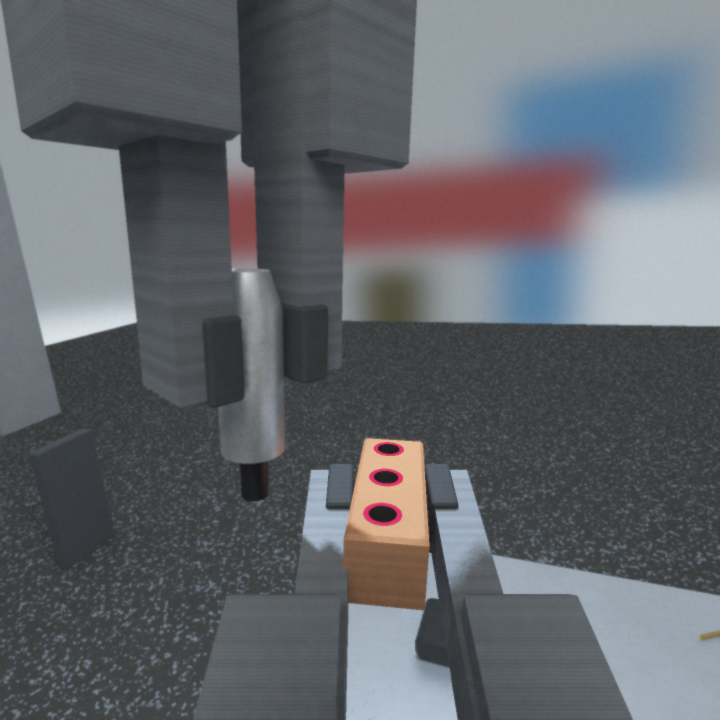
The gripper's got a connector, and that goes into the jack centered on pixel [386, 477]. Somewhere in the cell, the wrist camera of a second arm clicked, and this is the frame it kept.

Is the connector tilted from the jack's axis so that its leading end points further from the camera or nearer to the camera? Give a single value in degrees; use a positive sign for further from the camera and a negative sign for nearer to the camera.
0
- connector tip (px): [255, 497]
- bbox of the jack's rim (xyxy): [373, 471, 398, 483]
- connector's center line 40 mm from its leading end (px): [247, 301]
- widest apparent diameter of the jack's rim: 25 px
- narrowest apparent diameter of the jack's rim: 13 px
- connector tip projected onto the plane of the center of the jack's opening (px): [256, 520]
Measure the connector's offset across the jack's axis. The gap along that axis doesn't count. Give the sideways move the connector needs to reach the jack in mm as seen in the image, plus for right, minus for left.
+28.9 mm
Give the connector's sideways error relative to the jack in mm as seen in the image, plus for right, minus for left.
-28.9 mm
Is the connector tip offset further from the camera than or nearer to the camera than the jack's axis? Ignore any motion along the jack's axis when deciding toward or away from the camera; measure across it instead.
nearer
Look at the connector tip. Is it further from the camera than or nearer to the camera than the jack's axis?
nearer
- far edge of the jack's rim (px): [384, 471]
